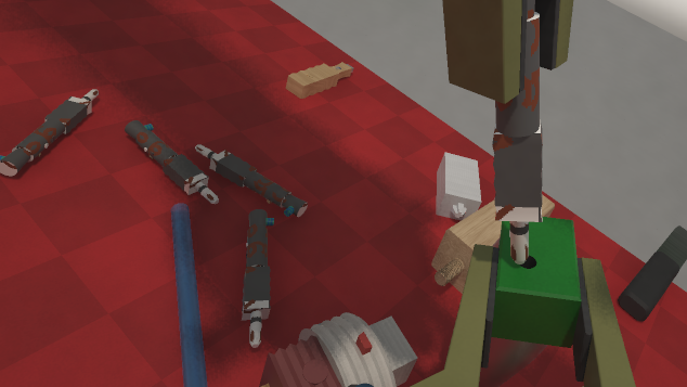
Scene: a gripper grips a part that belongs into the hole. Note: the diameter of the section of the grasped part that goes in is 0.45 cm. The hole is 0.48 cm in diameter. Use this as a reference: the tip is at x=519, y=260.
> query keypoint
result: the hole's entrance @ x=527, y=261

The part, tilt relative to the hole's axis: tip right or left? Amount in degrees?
Right, 7°
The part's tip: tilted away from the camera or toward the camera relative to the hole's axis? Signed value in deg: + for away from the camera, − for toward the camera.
-1
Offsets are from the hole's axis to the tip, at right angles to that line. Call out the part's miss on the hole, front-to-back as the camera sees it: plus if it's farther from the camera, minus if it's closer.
-1.8 mm
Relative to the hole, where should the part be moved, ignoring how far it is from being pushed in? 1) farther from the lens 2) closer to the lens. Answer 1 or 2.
1
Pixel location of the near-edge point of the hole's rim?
x=526, y=268
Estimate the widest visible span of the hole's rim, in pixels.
19 px
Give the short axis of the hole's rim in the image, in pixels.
13 px
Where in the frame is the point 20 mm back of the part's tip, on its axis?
x=518, y=194
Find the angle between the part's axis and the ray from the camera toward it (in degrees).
48°
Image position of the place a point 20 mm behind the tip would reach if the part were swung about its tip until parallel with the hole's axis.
x=528, y=196
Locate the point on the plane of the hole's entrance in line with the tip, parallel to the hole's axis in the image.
x=519, y=265
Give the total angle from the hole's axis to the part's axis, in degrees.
7°
